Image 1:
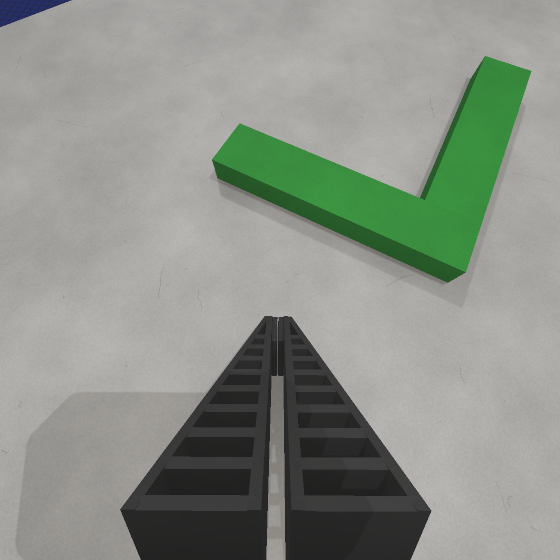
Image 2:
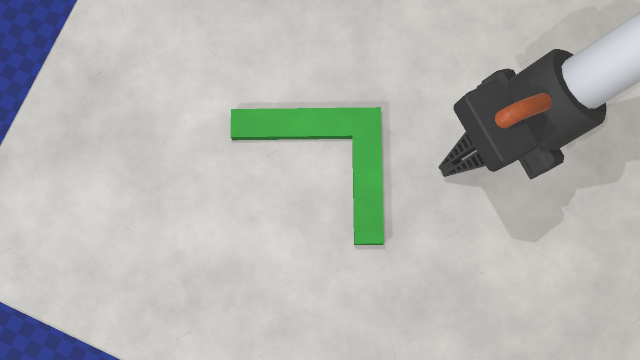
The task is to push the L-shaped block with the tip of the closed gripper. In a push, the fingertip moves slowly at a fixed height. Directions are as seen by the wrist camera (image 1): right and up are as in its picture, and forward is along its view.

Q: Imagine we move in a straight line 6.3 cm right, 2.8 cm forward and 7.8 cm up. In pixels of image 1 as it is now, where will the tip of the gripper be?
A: [403, 167]

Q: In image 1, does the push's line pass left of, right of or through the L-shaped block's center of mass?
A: Through it

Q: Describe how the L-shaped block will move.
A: It slides along with almost no turn.
